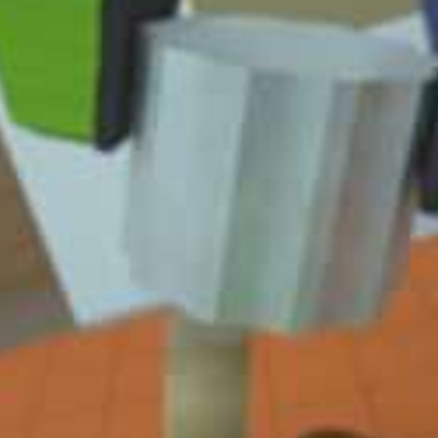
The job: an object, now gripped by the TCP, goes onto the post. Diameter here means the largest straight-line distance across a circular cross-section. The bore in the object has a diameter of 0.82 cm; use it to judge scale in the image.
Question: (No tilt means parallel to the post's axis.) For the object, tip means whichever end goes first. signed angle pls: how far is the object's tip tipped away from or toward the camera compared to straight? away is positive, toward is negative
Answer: -2°
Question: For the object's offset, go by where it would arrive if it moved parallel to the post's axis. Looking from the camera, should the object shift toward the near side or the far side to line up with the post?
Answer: Far side
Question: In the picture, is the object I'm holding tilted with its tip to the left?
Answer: Yes
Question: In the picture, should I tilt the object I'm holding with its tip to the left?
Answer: No
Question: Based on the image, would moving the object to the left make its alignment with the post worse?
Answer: No
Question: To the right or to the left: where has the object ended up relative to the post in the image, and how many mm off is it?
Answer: To the right, 4.0 mm
